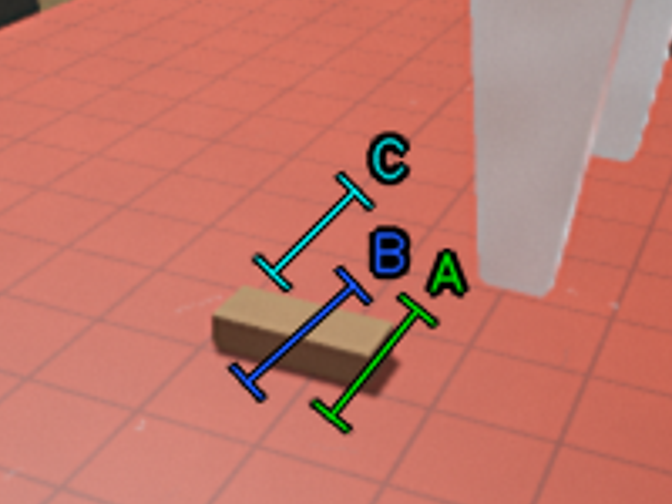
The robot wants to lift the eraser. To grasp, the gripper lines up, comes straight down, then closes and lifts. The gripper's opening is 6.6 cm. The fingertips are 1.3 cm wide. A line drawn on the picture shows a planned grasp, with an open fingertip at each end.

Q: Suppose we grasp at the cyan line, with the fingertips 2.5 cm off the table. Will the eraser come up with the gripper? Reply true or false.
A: false
